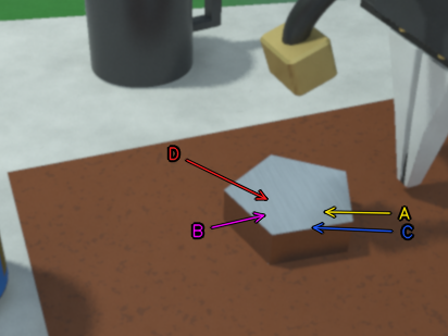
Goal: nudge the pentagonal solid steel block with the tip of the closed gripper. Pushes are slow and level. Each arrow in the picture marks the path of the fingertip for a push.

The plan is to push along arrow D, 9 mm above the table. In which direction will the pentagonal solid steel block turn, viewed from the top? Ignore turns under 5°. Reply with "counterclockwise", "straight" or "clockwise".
straight
